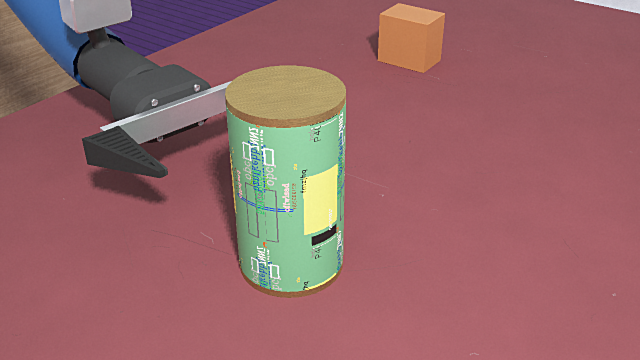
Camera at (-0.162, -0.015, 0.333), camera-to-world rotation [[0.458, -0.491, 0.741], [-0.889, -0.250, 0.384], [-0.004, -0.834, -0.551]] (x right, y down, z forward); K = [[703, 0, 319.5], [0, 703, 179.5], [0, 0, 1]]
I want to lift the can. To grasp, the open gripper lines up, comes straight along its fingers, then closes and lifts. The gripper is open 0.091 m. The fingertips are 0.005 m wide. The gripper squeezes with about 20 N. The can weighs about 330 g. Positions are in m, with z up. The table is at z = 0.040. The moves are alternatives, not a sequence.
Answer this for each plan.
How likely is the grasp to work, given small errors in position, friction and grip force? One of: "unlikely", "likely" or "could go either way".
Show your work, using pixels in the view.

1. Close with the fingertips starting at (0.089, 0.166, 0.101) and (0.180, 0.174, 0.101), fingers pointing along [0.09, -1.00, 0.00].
Open fingertips: (237, 225) and (304, 146)
Their height above the table: 0.061 m
Way in: clear.
The fingers overlap it by 0.024 m from their tips.
Width at the pads: 0.062 m
Once gripped, the pads press on it about 15° from head-on.
Weight: about 330 g
Center of mass: (288, 183)
The pads can hold that.
Answer: likely

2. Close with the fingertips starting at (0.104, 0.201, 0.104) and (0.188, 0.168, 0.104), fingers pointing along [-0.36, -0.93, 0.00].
Open fingertips: (199, 191) and (318, 138)
Their height above the table: 0.064 m
Way in: clear.
The fingers overlap it by 0.009 m from their tips.
They only catch its edge, so the first finger pushes it aside.
Answer: unlikely
